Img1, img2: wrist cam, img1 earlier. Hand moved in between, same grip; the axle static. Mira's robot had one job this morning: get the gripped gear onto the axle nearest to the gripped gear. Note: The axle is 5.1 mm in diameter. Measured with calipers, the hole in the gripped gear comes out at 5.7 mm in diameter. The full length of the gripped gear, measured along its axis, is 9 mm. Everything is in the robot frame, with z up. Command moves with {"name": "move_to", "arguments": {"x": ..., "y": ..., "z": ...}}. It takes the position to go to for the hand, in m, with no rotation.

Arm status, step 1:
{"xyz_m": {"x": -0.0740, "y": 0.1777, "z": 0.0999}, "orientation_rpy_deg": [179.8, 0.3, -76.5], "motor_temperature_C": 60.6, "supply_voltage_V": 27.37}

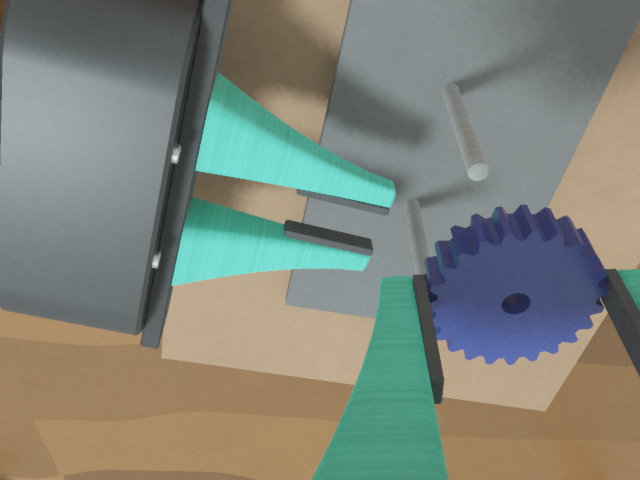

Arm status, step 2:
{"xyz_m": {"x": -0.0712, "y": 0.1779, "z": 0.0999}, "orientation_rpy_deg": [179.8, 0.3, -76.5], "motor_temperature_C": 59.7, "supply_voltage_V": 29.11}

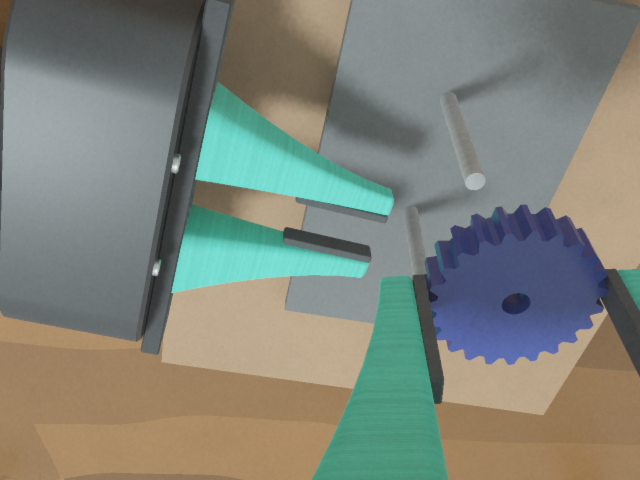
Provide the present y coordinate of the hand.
0.1779 m

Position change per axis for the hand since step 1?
{"x": 0.0028, "y": 0.0002, "z": 0.0000}

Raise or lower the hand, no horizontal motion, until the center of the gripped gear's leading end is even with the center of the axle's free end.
{"name": "move_to", "arguments": {"x": -0.0712, "y": 0.1779, "z": 0.0633}}
